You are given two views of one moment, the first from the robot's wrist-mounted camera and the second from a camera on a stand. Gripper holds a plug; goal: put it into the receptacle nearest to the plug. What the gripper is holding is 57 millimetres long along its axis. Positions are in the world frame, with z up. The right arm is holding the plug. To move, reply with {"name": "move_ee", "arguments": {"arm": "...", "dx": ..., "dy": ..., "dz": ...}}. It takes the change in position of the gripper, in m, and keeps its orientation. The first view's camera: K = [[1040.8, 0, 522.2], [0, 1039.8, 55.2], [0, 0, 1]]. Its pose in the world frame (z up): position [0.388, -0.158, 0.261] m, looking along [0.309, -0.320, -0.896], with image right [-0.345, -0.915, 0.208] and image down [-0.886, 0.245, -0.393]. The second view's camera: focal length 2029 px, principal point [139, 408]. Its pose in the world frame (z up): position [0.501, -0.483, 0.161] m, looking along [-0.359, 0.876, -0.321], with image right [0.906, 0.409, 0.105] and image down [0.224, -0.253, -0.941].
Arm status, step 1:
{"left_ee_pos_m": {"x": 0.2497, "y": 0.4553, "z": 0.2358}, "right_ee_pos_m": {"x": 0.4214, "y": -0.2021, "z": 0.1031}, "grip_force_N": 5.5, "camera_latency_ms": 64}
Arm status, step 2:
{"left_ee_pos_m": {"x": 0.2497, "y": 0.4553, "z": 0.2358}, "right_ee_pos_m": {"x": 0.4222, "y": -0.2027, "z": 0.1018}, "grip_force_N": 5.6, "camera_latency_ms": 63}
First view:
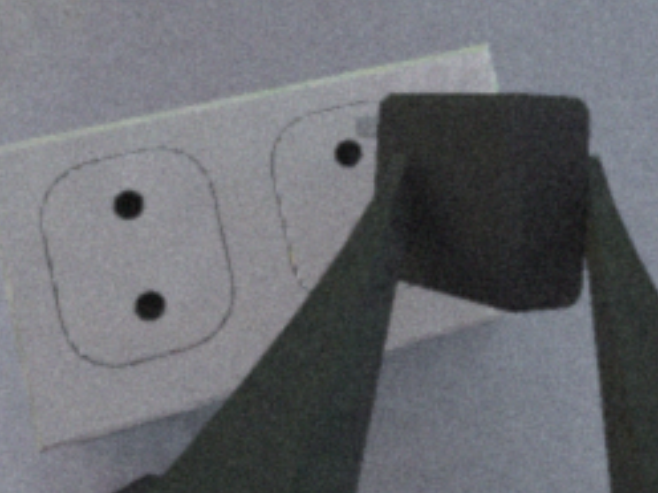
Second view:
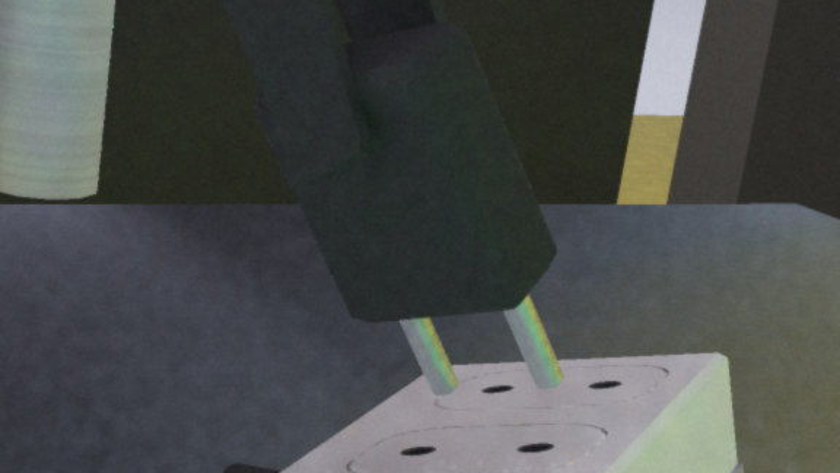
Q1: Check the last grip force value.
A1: 5.6 N

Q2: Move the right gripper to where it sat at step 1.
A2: {"name": "move_ee", "arguments": {"arm": "right", "dx": -0.0008, "dy": 0.0006, "dz": 0.0013}}
